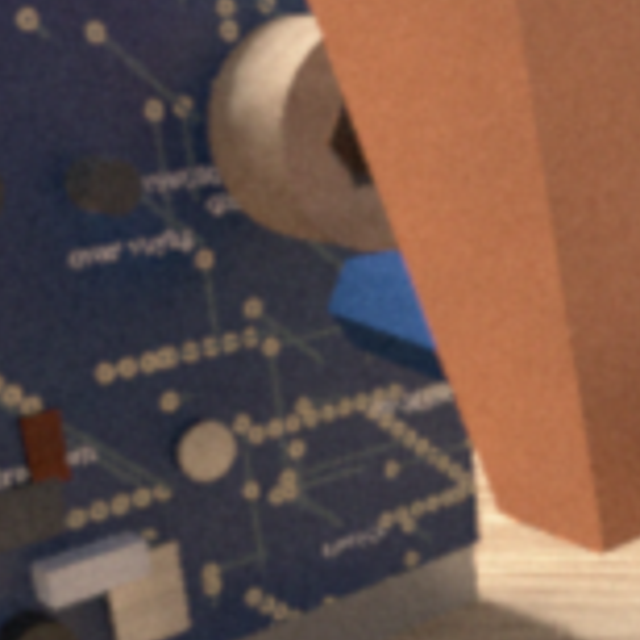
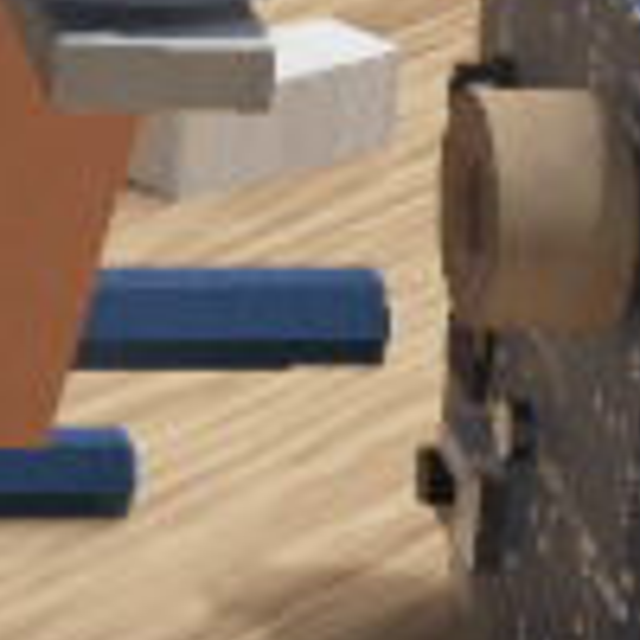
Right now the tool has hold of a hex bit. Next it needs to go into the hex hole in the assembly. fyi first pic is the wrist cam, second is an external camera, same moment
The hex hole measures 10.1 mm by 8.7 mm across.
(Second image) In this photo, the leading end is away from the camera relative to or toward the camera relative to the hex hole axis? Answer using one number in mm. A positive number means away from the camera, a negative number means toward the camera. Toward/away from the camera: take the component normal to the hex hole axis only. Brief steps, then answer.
The second image: leading end at x=381, y=316, hex hole at x=467, y=208
The first image: leading end at x=369, y=298, hex hole at x=381, y=136
Let g be the gap along the axis, d the offset away from the second image's camera, and s the offset downward in the second image
s ≈ 9.5 mm
In the second image it looks 7.5 mm out along the axis: 0.97 g + 0.25 d = 7.5
In the first image it looks 0.0 mm out along the axis: 0.58 g - 0.67 d + 0.47 s = 0.0
Solving: g = 4.9 mm, d = 10.9 mm
Answer: 10.9
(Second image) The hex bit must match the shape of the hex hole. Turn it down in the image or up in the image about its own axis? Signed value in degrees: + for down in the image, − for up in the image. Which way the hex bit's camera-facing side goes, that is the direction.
0
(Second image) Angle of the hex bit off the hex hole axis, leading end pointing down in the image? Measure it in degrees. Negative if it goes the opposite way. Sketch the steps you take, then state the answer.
Leading end at x=381, y=316
20 mm back along its center line: x=155, y=318
If it were straight, that would be at x=157, y=312
The difference has a component of 5.7 px down in the image
At about 11.51 px/mm, that's 5.7 / 11.51 = 0.5 mm
Its tail end leans asin(0.5 / 20) = 1° that way, so its leading end points up in the image
Answer: -1
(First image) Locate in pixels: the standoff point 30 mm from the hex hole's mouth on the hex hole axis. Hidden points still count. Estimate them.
x=611, y=164
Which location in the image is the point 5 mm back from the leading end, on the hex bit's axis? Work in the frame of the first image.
x=401, y=309
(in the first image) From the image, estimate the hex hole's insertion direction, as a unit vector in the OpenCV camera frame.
[-0.73, -0.20, 0.66]
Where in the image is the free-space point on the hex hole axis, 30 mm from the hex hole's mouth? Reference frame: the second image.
x=125, y=201
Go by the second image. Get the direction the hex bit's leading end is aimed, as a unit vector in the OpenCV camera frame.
[1.00, 0.00, 0.03]
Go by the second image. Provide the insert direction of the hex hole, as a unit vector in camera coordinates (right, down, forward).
[1.00, 0.03, 0.07]
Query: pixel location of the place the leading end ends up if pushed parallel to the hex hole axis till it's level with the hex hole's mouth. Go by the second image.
x=436, y=317
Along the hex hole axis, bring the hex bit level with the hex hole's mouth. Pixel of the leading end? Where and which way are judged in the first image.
x=337, y=290
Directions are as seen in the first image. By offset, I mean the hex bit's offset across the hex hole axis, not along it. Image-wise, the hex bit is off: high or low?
Low
